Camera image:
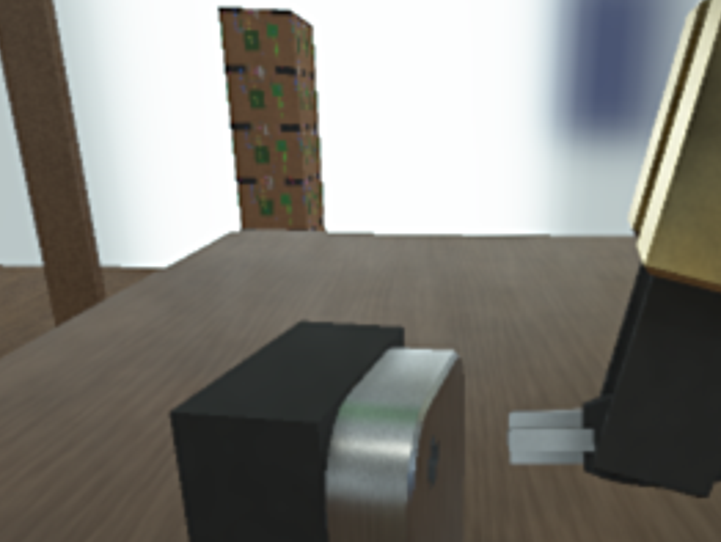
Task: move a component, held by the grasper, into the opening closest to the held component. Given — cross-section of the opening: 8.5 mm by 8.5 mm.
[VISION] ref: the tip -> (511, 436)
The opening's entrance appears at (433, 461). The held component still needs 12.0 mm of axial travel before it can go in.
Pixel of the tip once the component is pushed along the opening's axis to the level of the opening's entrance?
(435, 431)
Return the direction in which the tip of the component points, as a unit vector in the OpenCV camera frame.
[-0.99, 0.01, 0.14]
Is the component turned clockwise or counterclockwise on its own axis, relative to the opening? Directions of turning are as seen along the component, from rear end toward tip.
clockwise
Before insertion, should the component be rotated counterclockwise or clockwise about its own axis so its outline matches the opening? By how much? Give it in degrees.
counterclockwise, 15°
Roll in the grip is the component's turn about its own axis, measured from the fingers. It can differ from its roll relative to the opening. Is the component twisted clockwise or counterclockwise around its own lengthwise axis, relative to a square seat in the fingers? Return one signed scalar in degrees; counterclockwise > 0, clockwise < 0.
-15
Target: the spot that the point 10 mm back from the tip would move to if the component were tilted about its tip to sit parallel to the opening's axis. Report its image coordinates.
(575, 441)
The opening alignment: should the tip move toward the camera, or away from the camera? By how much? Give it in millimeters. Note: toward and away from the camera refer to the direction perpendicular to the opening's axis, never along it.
Unclear from this view: probably between 4.0 mm toward and 6.0 mm away. A closer look or another angle would help.
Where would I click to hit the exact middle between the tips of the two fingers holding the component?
(644, 458)
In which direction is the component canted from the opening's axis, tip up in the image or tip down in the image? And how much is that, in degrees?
down, 5°
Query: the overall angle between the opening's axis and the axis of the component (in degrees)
5°
